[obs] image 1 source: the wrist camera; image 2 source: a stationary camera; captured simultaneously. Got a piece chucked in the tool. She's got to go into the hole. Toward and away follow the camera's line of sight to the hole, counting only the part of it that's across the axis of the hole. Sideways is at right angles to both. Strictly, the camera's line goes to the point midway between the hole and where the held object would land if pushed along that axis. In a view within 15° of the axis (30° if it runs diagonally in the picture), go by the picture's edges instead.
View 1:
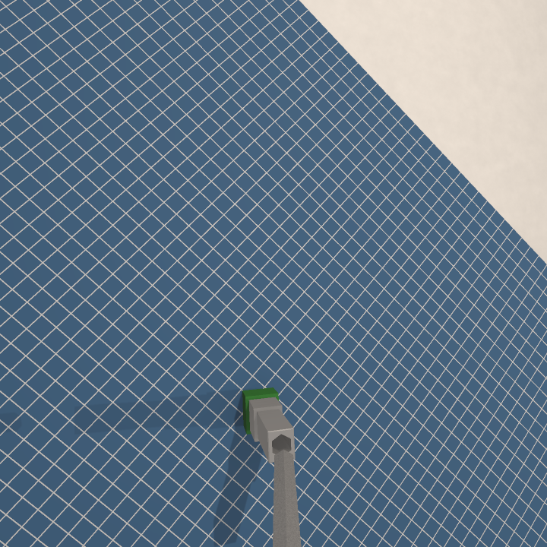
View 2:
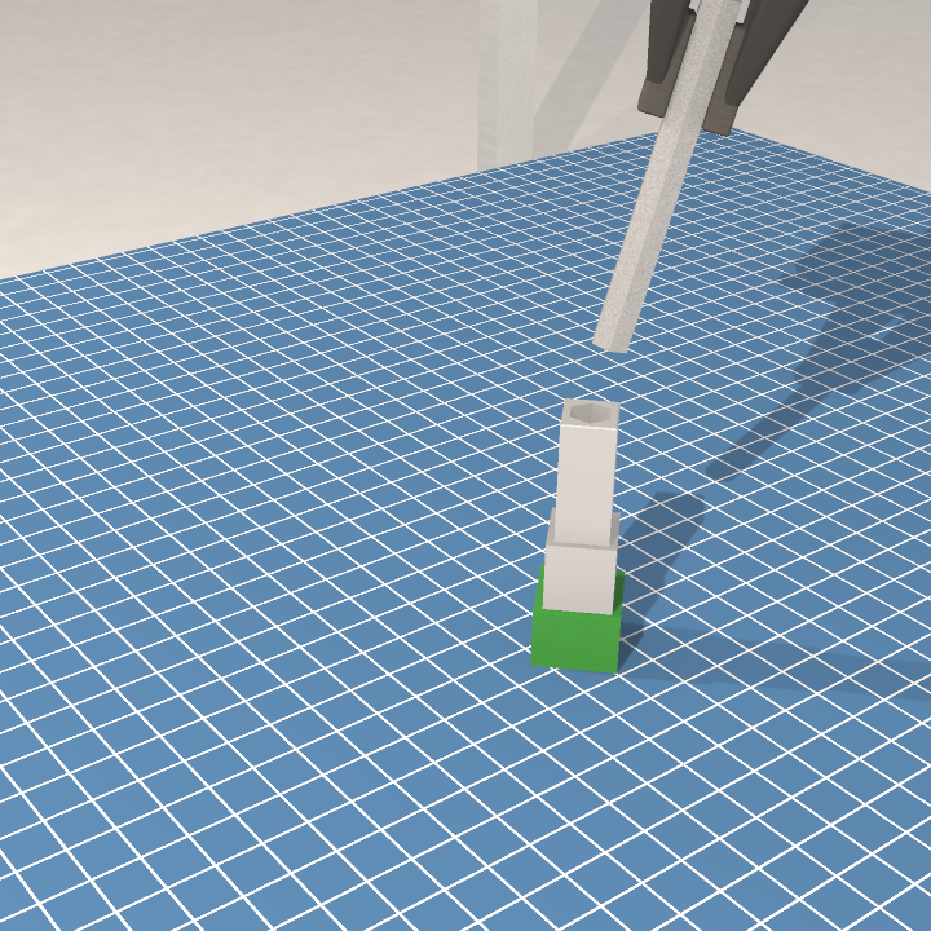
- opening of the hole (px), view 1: (281, 445)
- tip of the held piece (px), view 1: (284, 460)
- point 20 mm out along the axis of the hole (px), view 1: (292, 463)
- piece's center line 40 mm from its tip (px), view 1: (286, 528)
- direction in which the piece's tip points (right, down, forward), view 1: [0.01, 0.00, 1.00]
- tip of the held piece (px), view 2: (609, 345)
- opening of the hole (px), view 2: (590, 413)
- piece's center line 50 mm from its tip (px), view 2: (674, 146)
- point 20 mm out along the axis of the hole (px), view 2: (595, 339)
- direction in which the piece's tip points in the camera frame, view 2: [-0.26, 0.88, 0.40]
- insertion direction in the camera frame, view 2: [-0.02, 0.88, 0.47]
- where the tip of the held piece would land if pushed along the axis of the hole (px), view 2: (605, 417)
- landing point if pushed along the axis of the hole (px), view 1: (274, 443)

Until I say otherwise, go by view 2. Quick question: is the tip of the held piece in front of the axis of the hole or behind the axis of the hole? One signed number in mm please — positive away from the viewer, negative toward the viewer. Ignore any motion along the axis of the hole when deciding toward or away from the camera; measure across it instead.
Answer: -1.8

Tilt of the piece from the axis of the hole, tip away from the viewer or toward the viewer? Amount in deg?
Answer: toward, 5 degrees

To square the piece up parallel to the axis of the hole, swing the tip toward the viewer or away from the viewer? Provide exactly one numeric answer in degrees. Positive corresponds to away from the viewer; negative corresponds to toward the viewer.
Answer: +5

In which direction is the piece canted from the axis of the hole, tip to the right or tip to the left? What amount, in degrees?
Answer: left, 14 degrees

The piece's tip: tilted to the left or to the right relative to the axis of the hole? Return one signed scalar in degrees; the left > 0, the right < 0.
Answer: +14
